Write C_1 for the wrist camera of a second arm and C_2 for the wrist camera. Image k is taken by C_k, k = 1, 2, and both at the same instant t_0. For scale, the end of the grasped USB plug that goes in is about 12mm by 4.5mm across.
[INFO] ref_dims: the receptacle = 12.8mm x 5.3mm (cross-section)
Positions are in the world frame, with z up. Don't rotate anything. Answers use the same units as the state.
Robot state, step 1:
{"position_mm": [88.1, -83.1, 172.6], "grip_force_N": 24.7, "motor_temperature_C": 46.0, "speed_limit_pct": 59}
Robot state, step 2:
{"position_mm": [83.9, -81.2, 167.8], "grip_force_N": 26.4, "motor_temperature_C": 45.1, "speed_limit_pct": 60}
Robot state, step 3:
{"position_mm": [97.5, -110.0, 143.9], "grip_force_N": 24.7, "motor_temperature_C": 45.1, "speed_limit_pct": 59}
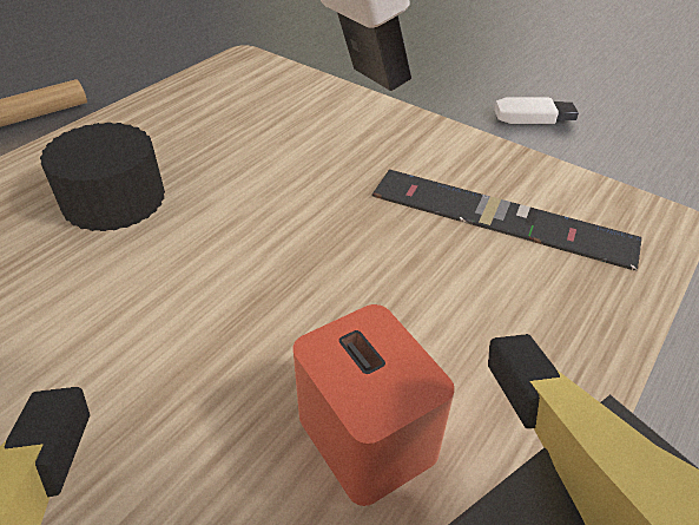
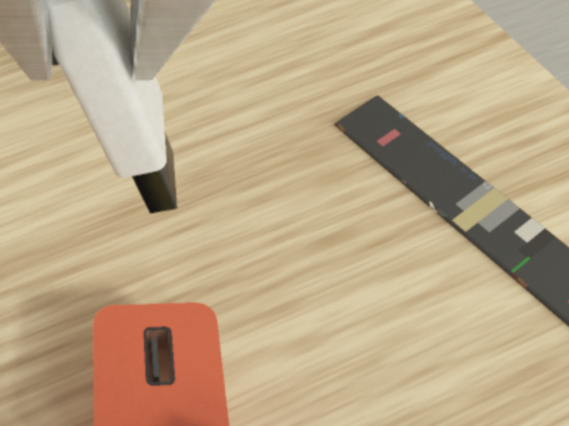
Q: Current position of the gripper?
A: [97.5, -110.0, 143.9]
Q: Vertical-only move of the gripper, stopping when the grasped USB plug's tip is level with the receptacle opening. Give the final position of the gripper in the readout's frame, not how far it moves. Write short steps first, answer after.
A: Now at [97.5, -110.0, 143.9]
Move by [0.0, 0.0, -79.7]
x: 97.5 + 0.0 = 97.5
y: -110.0 + 0.0 = -110.0
z: 143.9 - 79.7 = 64.2
=> [97.5, -110.0, 64.2]
